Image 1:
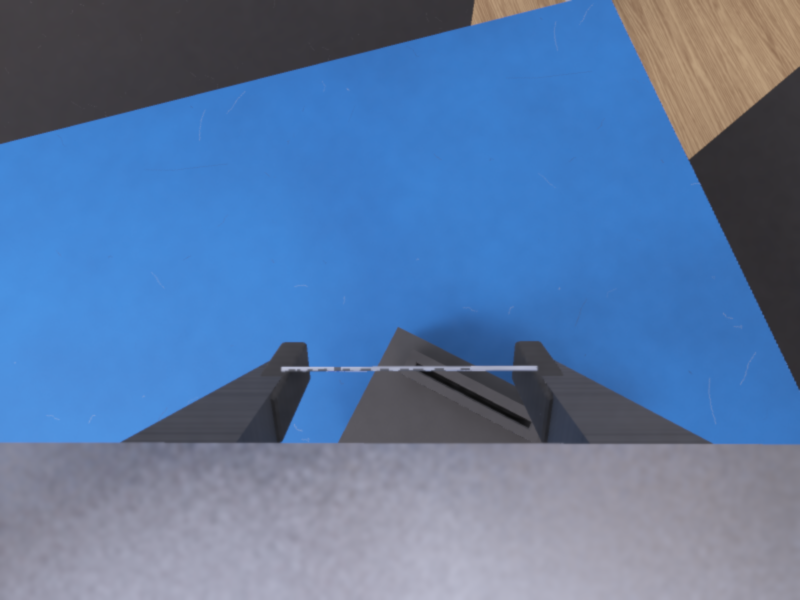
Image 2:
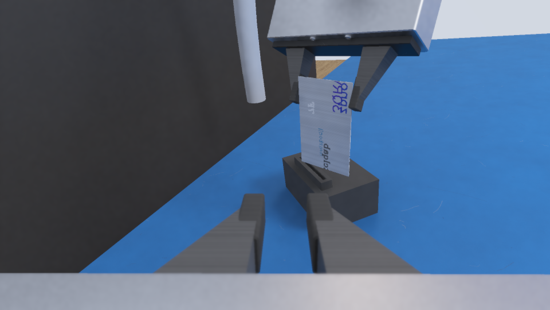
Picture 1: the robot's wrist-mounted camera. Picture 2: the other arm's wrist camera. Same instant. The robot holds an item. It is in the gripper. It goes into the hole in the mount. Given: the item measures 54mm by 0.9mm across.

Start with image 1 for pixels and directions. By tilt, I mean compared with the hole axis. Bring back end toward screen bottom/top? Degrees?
Toward screen top, 2°
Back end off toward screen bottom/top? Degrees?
Toward screen bottom, 2°
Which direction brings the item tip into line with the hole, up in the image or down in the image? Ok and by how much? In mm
10 mm down
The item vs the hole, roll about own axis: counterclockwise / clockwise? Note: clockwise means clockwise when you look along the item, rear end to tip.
counterclockwise
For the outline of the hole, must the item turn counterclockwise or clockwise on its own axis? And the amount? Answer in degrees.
27° clockwise
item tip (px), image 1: [419, 369]
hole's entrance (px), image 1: [471, 394]
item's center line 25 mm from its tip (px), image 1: [416, 369]
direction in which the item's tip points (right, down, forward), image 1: [0.08, 0.18, 0.98]
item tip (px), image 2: [324, 168]
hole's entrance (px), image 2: [311, 166]
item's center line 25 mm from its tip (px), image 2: [323, 145]
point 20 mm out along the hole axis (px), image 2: [310, 150]
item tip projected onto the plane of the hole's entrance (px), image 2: [324, 177]
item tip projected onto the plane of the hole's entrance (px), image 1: [419, 370]
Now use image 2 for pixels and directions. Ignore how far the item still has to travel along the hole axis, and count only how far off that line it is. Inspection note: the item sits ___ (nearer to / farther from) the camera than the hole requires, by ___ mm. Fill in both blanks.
Nearer to, 22 mm
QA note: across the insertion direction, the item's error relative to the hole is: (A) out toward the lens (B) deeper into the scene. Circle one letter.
A
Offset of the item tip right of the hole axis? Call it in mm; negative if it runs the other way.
12
